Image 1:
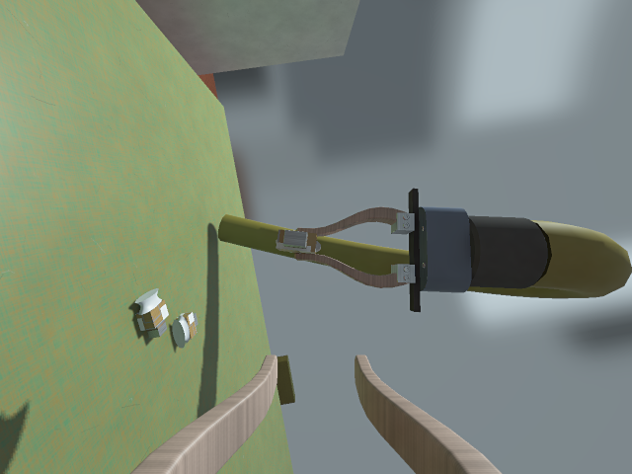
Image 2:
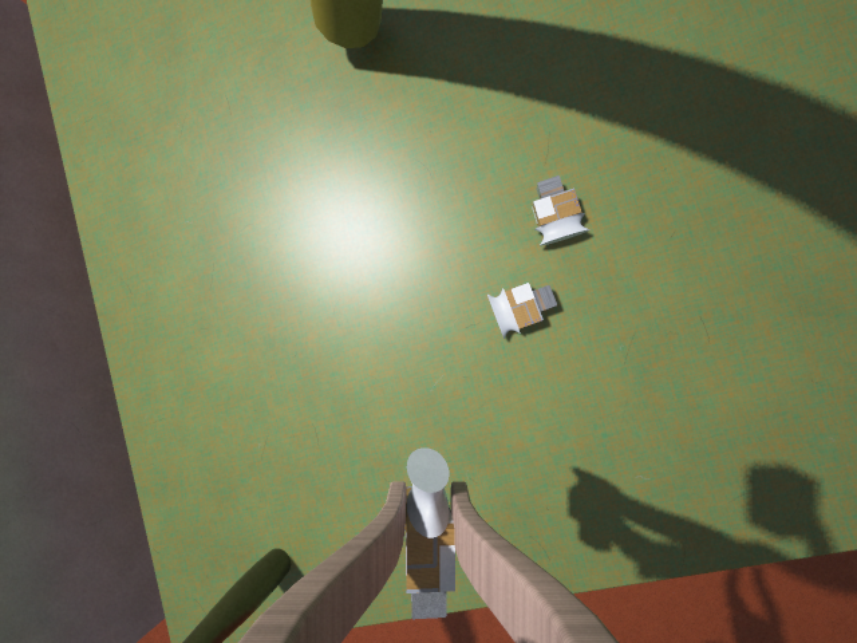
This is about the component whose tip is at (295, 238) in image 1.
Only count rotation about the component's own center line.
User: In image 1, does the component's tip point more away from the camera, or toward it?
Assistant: Toward
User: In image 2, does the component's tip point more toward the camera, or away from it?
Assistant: Away
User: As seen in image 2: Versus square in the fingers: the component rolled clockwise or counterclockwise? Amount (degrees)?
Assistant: 4° counterclockwise
